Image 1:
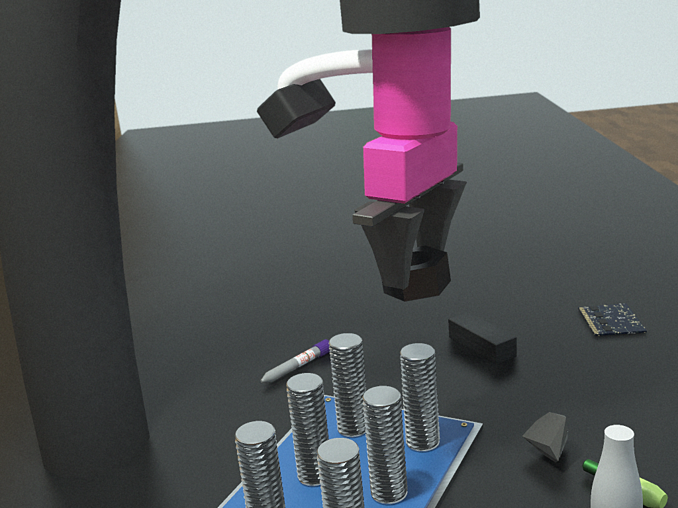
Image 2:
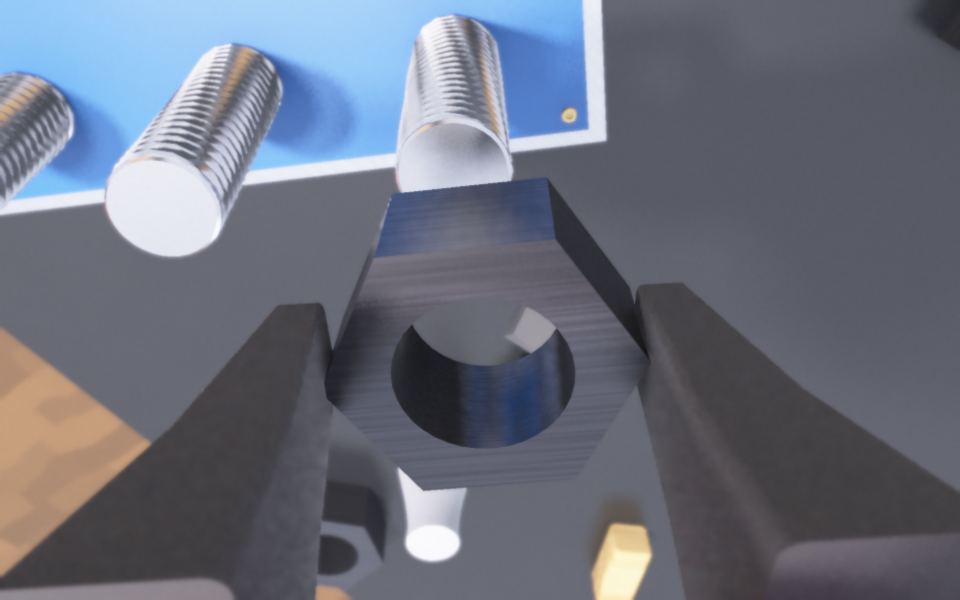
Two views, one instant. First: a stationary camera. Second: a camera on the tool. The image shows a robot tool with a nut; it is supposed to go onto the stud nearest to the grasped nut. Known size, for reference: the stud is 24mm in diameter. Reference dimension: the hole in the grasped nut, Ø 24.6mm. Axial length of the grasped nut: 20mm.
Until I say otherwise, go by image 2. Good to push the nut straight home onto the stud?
No. Tilt the nut's back end 2° right and 4° away from the camera, pivoting on its leading end. Shift the nut 5.1 mm left. Then guide it straight on.
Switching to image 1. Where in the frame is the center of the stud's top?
(417, 350)
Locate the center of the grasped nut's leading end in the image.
(417, 287)
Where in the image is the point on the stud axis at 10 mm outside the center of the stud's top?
(416, 337)
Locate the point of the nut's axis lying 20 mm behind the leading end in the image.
(413, 259)
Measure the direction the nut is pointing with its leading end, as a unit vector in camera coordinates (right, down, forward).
[0.17, 0.92, 0.34]
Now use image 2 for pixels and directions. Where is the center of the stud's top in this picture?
(453, 174)
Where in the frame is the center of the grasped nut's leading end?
(484, 300)
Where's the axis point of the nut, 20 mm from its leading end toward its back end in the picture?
(482, 375)
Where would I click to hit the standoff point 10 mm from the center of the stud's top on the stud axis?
(453, 198)
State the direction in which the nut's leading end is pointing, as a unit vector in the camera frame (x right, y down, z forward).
[0.02, -0.50, 0.86]
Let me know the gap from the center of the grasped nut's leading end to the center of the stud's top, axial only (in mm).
43.9 mm
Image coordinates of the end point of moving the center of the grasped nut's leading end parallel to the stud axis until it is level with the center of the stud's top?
(479, 175)
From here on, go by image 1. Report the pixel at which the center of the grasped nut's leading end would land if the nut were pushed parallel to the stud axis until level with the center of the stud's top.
(421, 347)
